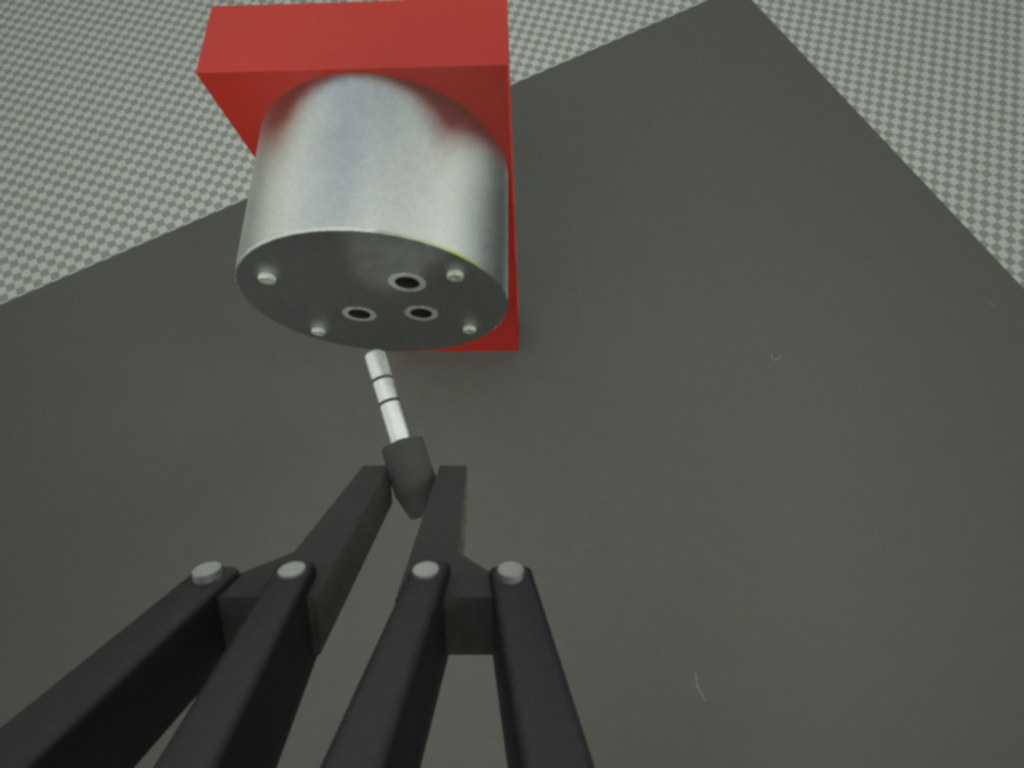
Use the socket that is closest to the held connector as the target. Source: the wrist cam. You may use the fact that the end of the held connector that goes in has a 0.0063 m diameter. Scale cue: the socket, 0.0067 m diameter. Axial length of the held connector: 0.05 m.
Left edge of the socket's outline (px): (348,312)
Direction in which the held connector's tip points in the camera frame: [-0.35, -0.88, 0.31]

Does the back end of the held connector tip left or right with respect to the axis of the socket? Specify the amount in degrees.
Right, 19.2°

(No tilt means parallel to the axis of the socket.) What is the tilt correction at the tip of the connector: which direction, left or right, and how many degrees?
Right, 19.2°
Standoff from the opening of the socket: 12.8 mm
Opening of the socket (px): (359,314)
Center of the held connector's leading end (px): (373,353)

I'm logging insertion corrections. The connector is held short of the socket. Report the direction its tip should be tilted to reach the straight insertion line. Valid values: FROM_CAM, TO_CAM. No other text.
TO_CAM

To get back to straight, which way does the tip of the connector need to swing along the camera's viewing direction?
Toward the camera
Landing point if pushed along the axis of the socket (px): (377,314)
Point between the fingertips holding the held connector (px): (415,485)
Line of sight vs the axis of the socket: 65.7°
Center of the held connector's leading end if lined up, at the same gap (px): (355,353)
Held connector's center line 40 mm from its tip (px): (413,478)
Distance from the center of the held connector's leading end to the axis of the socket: 5.5 mm
